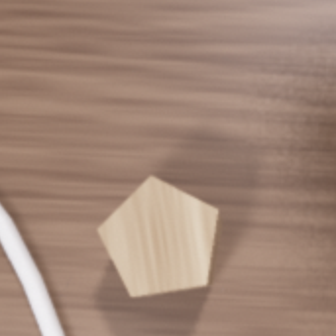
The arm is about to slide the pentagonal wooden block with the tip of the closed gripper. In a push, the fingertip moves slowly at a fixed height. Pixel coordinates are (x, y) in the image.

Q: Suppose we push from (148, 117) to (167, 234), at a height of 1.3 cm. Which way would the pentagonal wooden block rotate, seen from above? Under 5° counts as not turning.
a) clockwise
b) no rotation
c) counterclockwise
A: b
